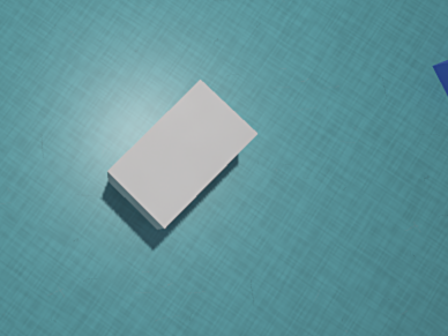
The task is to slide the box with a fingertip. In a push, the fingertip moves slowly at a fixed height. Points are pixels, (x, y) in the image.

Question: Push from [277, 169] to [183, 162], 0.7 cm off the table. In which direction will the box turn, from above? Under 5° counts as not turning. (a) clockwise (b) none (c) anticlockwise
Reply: c
